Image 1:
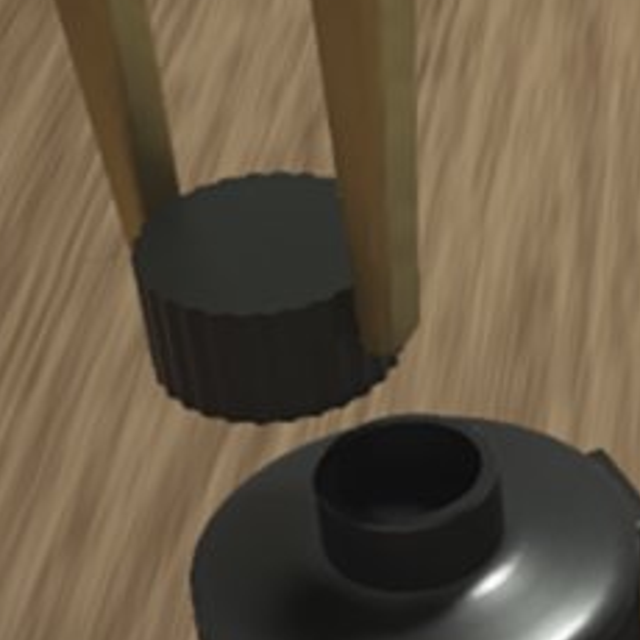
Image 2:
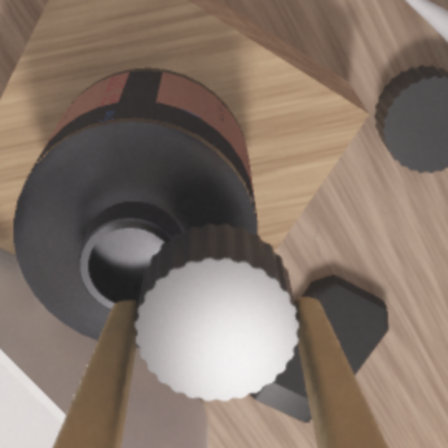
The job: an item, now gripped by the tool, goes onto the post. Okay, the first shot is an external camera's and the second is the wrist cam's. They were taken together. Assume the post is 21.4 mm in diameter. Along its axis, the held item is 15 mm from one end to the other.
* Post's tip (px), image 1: (405, 468)
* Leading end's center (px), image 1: (279, 348)
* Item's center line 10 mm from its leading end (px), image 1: (267, 277)
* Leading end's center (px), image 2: (216, 293)
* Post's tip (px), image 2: (131, 268)
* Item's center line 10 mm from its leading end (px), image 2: (216, 318)
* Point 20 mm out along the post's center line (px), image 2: (122, 316)
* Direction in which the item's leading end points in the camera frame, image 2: [-0.02, -0.45, 0.89]
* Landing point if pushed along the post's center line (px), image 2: (215, 268)
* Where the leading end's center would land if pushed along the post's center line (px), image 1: (291, 420)
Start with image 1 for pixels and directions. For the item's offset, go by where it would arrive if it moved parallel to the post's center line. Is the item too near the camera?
No
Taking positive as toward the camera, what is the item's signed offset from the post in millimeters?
-11.9 mm
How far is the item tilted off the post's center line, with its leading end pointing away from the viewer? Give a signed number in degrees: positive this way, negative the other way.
0
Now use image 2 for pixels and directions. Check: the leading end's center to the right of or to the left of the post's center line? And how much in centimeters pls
1.69 cm right
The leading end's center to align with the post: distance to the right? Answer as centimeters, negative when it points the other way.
-1.69
